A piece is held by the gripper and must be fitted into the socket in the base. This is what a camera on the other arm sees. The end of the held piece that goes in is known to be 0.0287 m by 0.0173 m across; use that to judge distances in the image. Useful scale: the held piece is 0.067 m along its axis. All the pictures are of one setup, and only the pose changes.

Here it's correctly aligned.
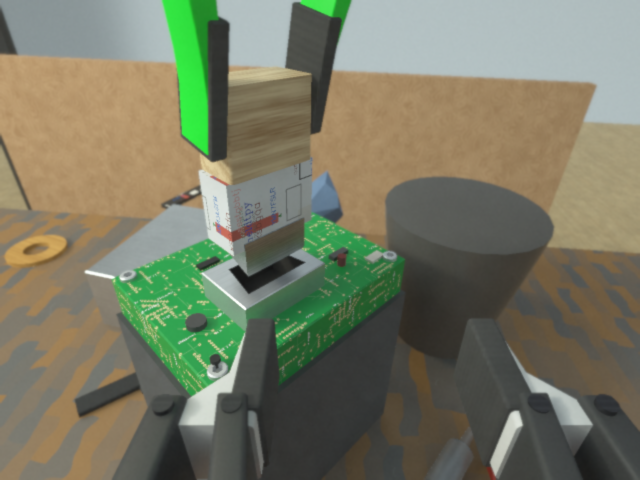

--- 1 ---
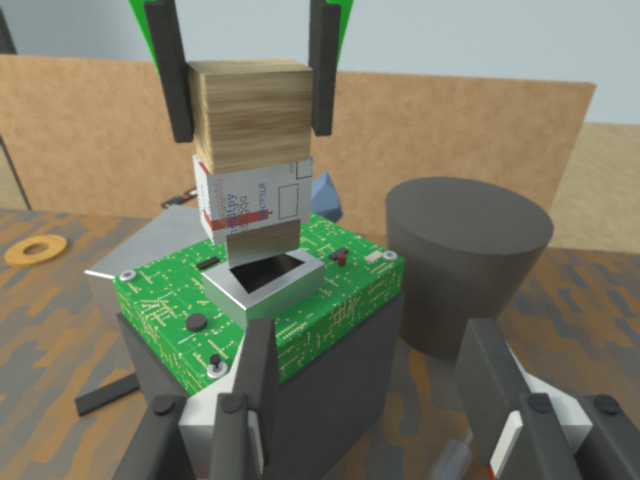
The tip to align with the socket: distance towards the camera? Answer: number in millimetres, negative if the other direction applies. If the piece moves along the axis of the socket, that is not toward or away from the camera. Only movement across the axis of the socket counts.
-0.4
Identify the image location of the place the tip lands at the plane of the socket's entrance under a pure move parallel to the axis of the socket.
x=258, y=268
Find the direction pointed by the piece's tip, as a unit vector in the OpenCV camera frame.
[-0.07, 0.83, 0.56]

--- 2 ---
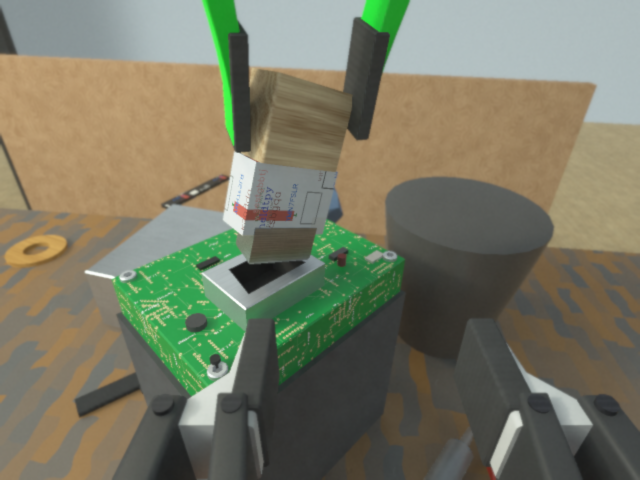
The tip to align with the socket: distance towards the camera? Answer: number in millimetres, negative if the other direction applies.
+1.3
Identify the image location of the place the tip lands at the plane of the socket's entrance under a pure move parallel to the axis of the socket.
x=270, y=265
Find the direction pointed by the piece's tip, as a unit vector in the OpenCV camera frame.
[-0.23, 0.93, 0.29]

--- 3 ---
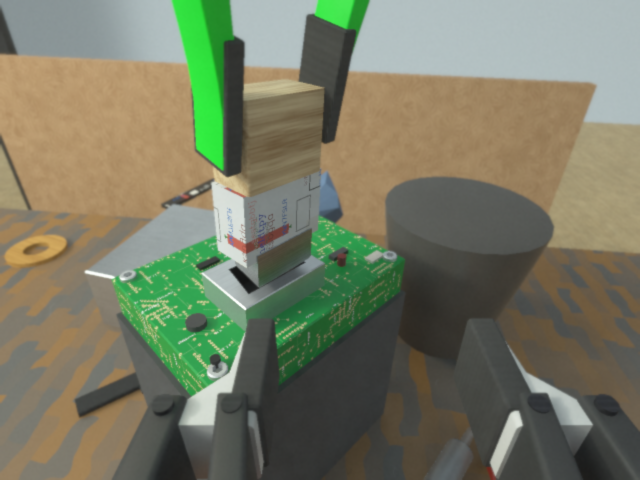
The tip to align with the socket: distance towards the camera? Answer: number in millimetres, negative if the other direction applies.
-3.1
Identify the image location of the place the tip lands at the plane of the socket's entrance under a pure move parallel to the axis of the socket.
x=271, y=271
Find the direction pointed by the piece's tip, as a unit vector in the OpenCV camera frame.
[-0.06, 0.86, 0.51]

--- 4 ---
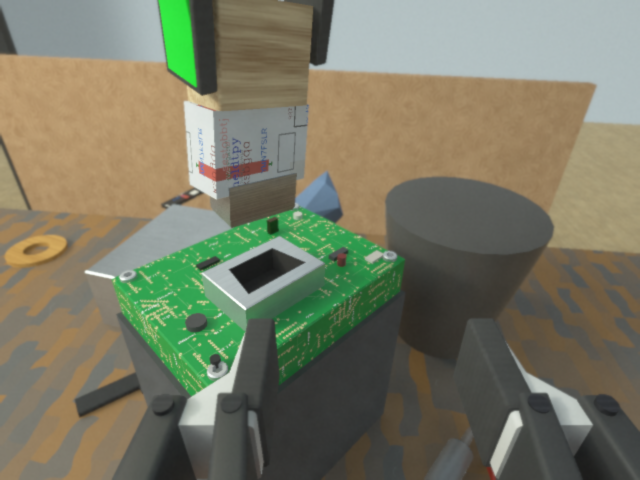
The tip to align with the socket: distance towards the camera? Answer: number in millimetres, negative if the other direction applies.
-2.5
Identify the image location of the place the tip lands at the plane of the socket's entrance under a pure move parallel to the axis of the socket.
x=254, y=272
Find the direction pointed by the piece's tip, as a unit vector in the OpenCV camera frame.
[-0.09, 0.89, 0.45]

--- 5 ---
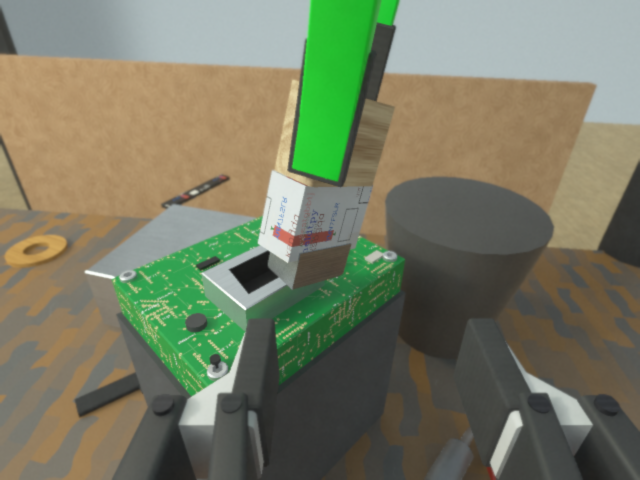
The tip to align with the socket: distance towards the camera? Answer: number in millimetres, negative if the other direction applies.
-10.5
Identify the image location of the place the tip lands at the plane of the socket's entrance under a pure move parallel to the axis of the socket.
x=303, y=281
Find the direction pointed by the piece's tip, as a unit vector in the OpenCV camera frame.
[-0.23, 0.91, 0.33]

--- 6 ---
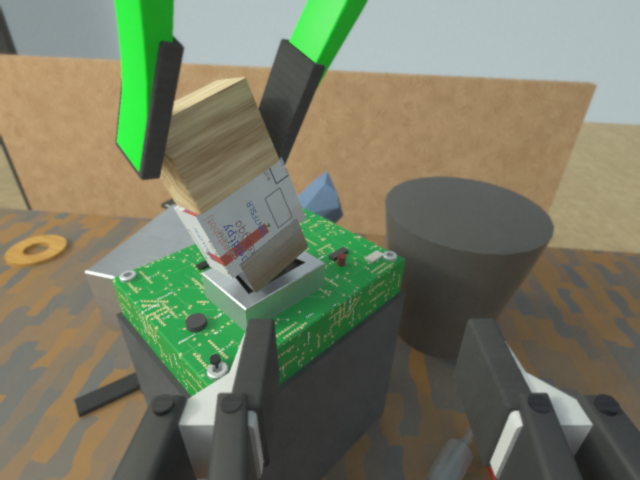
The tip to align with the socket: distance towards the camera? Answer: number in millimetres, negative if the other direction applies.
-4.2
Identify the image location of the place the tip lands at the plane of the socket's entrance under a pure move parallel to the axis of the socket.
x=271, y=273
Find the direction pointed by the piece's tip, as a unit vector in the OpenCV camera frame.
[0.30, 0.78, 0.54]
